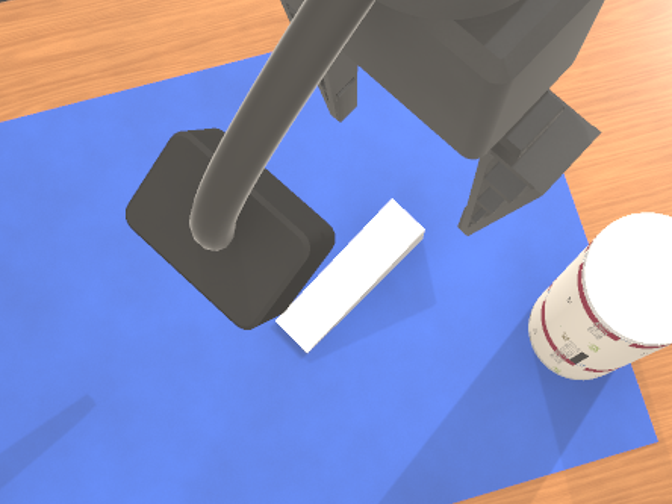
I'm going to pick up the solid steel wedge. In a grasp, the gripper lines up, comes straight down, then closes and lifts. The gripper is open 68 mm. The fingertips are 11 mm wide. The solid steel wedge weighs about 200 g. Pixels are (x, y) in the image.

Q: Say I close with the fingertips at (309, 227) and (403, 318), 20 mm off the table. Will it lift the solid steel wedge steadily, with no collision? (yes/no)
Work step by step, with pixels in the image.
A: Way in: clear.
Between the pads: nothing. They close 6 mm short of it.
Answer: no
